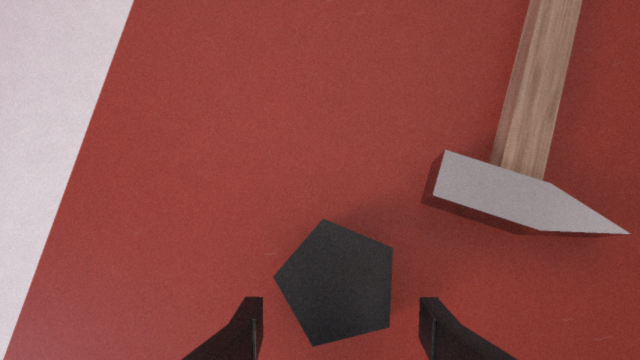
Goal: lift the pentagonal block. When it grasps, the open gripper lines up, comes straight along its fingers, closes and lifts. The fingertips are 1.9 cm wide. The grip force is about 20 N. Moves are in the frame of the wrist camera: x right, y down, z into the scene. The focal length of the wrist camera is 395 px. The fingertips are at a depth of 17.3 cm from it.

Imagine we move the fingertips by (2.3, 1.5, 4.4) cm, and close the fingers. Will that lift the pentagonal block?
No.

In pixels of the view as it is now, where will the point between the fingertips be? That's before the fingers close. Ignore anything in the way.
(378, 317)

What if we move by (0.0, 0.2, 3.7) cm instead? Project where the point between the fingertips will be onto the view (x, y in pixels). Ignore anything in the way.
(337, 296)

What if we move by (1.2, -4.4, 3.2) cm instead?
(360, 211)

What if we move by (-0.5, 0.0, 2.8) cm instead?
(328, 297)

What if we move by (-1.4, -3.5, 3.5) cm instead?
(310, 227)

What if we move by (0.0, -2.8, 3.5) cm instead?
(337, 240)

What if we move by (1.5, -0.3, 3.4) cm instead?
(367, 289)

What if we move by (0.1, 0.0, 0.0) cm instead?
(342, 317)
